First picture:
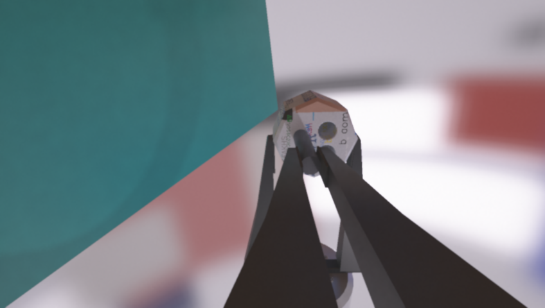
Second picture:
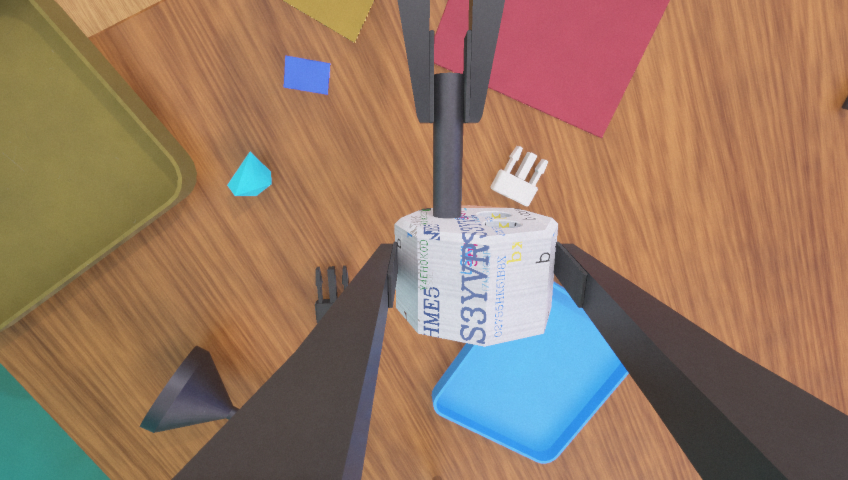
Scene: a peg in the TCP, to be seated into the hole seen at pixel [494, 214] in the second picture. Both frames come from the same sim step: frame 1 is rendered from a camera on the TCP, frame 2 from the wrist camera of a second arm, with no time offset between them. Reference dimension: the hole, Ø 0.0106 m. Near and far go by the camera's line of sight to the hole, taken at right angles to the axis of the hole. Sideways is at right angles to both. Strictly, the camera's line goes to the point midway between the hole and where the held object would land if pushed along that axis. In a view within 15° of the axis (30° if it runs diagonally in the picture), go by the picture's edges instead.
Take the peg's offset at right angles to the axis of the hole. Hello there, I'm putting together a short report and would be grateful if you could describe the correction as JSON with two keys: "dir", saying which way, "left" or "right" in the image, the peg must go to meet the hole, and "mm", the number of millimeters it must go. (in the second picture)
{"dir": "right", "mm": 14.5}
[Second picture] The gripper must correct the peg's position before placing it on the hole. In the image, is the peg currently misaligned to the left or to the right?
To the left
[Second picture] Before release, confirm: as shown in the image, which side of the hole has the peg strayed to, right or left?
Left
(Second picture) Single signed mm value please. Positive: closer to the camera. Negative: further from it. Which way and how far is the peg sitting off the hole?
4.7
